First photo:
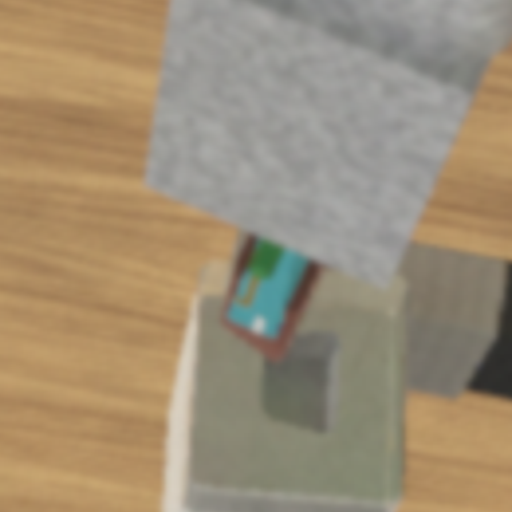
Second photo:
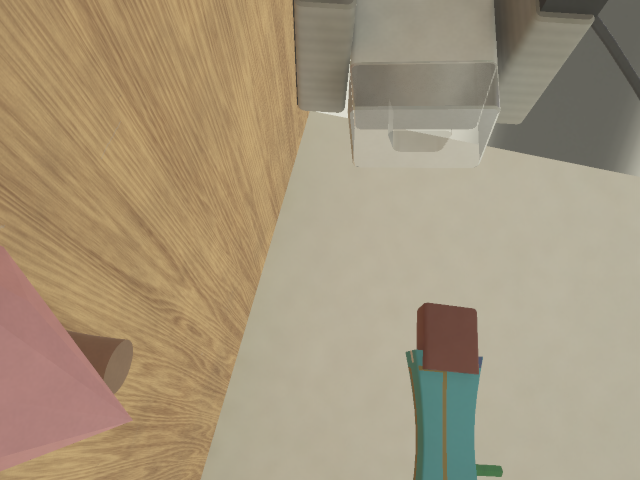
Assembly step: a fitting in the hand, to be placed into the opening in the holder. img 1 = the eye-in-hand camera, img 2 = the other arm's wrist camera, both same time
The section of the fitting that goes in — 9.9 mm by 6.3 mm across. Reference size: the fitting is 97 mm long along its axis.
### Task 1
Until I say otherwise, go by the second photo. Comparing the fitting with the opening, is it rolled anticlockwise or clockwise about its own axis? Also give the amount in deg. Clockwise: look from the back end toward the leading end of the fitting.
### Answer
21° clockwise
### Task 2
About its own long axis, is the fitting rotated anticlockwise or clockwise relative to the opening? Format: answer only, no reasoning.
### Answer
clockwise
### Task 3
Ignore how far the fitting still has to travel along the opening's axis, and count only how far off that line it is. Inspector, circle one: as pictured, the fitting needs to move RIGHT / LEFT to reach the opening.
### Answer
Left
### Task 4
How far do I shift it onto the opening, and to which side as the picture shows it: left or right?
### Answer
4.1 mm to the left
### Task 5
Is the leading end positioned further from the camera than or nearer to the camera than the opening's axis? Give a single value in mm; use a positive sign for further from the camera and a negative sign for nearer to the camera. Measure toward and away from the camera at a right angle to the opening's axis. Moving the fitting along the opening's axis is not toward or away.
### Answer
6.9
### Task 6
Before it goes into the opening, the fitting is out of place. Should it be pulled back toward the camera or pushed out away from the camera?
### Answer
Pulled back
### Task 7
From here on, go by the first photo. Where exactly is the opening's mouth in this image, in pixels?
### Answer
(300, 379)
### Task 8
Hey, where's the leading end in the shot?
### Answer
(268, 302)
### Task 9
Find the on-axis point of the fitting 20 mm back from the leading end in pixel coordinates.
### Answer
(301, 198)
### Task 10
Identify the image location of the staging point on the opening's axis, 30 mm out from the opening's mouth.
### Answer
(347, 255)
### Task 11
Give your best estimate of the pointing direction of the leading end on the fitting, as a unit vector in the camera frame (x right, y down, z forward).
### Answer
[-0.02, 0.34, 0.94]
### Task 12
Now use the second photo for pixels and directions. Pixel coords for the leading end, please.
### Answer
(443, 308)
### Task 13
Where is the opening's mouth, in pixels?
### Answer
(418, 141)
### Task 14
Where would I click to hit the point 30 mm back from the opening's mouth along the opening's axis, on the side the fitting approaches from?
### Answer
(418, 303)
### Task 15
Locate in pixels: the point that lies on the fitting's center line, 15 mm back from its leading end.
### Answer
(444, 398)
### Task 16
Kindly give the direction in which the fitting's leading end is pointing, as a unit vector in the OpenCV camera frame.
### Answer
[0.07, -0.94, 0.33]
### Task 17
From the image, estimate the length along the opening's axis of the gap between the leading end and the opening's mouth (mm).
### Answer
29.4
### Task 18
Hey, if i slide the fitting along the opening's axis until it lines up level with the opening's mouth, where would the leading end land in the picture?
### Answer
(441, 158)
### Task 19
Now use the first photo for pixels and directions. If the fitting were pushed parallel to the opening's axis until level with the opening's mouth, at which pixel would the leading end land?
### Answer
(233, 418)
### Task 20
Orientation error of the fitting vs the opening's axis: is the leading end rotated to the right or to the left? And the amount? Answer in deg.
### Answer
0°
